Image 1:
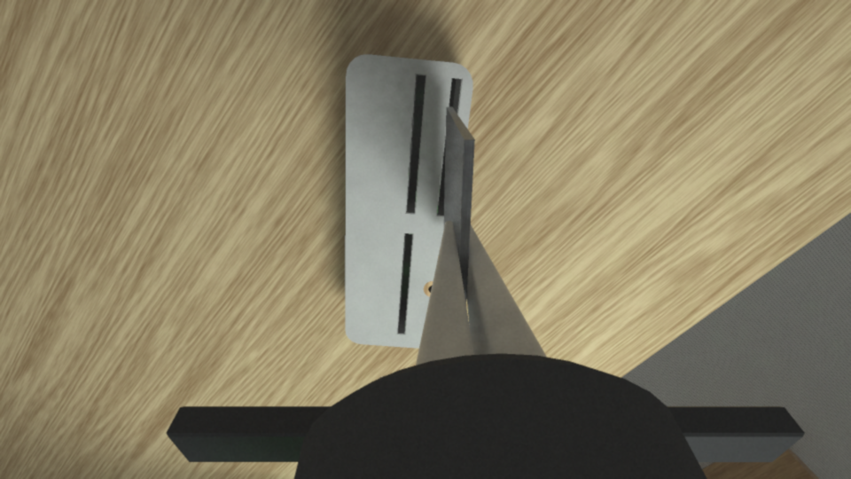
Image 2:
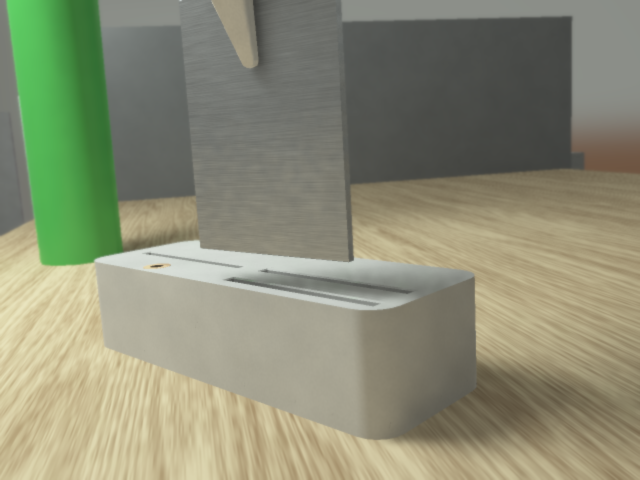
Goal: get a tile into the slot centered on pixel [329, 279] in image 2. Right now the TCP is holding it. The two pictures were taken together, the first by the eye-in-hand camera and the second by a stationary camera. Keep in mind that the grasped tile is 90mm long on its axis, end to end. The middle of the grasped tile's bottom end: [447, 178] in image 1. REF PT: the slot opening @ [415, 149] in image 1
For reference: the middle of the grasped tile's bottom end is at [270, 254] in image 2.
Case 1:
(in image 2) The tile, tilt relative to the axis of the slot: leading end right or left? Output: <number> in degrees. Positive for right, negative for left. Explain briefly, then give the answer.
Leading end at [270, 254]
50 mm back along its center line: [260, 107]
If it were straight, that would be at [260, 107]
The difference has a component of 0.0 px left
At about 2.99 px/mm, that's 0.0 / 2.99 = 0.0 mm
Its rear end leans asin(0.0 / 50) = 0° that way
Final answer: 0

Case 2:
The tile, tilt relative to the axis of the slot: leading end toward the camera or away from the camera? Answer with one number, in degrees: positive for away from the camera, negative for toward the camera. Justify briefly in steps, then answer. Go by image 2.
If it were straight, the tile would be seen about 80° from end-on
It's seen about 80° from end-on
Its rear end leans 80 - 80 = 0°
Final answer: 0

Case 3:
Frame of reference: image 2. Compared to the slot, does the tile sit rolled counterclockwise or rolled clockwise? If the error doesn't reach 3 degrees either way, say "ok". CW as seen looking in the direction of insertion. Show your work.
Across its leading end, its midline runs from [203, 248] to [350, 261]
Matched to the slot, that would run from [209, 246] to [344, 263]
So it's rolled about 5° counterclockwise
Final answer: Counterclockwise

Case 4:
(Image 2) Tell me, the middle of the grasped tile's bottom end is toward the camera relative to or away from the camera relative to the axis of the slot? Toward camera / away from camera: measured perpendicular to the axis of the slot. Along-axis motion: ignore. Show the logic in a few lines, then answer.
Leading end at [270, 254], slot at [329, 279]
Gap along the axis ≈ 11.4 mm
Pushed straight in, it lands at [272, 286]
Its miss has a component of 2.8 px toward the camera
Scale that way ≈ 0.63 px/mm
Offset = 2.8 / 0.63 = 4.4 mm
Final answer: Toward

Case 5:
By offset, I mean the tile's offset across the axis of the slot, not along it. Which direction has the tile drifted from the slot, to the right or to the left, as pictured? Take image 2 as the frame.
It has drifted to the left.

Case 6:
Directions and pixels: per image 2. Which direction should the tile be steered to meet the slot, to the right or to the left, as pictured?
It should be steered to the right.

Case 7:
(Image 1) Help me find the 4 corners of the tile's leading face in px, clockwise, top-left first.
[446, 107], [452, 107], [448, 240], [443, 240]

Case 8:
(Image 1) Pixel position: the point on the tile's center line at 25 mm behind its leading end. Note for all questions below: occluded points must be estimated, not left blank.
[450, 193]

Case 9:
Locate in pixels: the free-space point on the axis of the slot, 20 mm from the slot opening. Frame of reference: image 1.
[414, 157]

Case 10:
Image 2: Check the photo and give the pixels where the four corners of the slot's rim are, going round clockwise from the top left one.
[258, 270], [267, 268], [415, 290], [406, 293]

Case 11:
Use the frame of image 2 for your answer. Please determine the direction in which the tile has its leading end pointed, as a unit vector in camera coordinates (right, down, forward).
[0.06, 0.99, 0.16]

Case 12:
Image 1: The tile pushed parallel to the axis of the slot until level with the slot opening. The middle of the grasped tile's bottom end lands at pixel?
[446, 173]

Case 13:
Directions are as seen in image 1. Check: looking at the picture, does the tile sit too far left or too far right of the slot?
Too far right

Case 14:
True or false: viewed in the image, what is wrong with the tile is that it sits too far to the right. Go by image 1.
True
